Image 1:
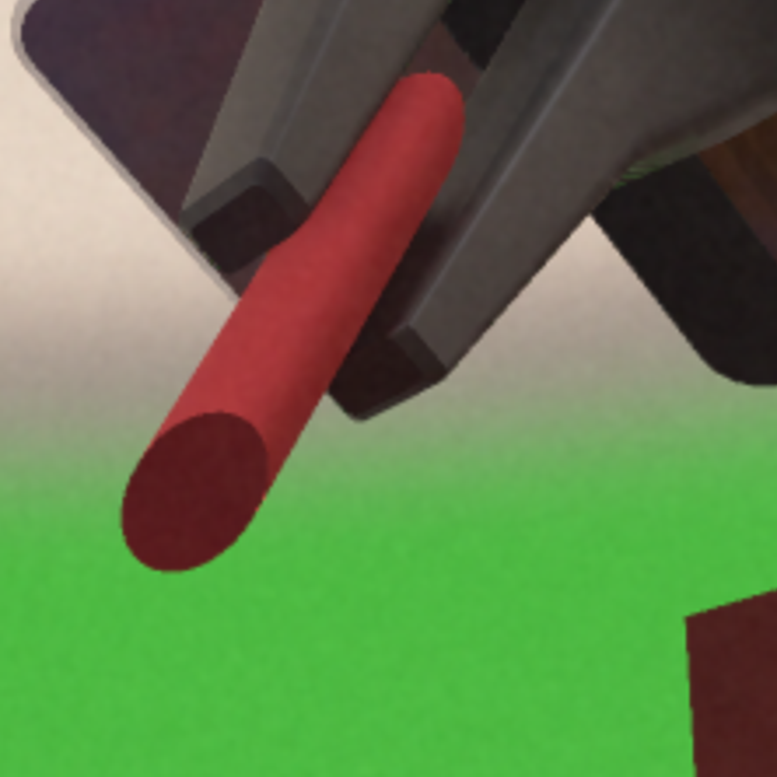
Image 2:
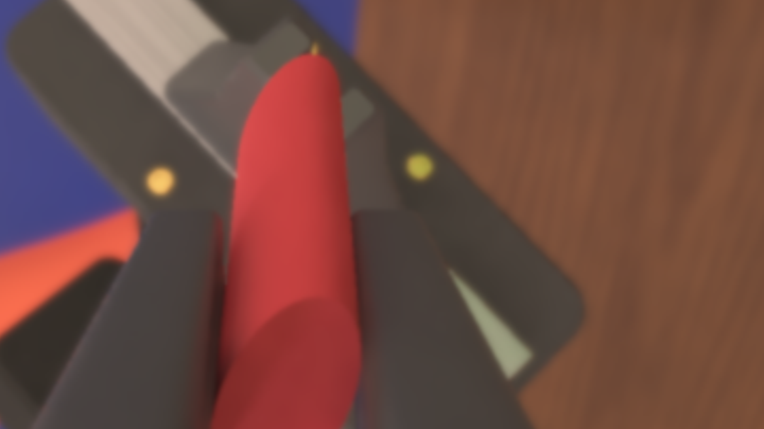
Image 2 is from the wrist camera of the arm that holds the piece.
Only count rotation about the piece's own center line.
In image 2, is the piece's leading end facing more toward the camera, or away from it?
away

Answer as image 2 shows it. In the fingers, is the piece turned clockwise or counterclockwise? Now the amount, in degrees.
clockwise, 19 deg
